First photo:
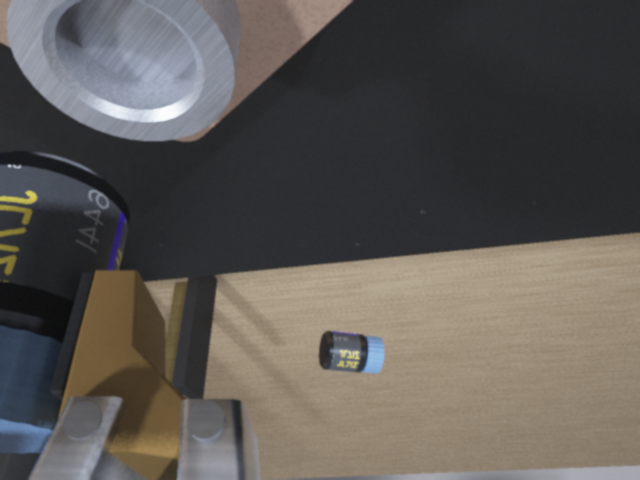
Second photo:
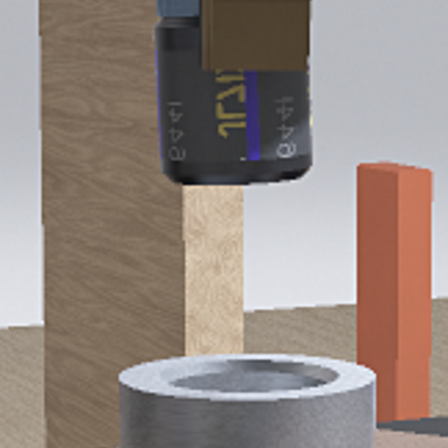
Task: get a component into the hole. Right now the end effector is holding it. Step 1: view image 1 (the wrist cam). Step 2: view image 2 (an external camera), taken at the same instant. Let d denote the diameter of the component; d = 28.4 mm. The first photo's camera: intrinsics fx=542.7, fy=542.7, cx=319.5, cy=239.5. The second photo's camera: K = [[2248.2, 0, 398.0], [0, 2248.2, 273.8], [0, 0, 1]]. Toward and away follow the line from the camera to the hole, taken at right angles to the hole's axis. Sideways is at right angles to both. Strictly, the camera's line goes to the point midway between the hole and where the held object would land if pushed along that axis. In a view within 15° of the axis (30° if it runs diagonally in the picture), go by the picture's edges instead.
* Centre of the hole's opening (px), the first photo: (126, 64)
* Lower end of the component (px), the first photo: (52, 194)
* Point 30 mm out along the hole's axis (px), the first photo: (94, 167)
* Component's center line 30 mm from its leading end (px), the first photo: (1, 350)
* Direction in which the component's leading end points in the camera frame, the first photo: [0.01, -0.85, 0.52]
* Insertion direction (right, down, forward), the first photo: [0.00, -0.83, 0.56]
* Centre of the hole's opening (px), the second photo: (247, 375)
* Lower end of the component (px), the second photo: (237, 178)
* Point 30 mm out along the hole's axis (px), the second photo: (247, 215)
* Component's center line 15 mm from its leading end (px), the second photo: (233, 98)
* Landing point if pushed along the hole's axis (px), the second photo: (237, 369)
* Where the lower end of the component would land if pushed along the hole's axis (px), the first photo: (96, 66)
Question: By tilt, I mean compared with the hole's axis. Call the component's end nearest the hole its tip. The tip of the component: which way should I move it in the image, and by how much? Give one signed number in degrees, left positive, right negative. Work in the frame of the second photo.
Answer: 2°
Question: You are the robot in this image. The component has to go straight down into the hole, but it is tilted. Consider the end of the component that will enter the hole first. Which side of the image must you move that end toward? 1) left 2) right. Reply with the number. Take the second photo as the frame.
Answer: 1
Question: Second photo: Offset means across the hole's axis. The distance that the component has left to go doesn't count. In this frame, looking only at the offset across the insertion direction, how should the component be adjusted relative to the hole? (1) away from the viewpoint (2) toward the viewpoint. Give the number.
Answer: 2
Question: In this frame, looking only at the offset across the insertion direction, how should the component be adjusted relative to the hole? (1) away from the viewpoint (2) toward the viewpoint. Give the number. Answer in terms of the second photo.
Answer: 2
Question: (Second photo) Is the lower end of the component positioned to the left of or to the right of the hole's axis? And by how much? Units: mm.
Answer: Left, 1.9 mm
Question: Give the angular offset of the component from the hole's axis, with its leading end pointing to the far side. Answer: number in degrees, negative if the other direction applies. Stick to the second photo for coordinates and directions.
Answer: 0
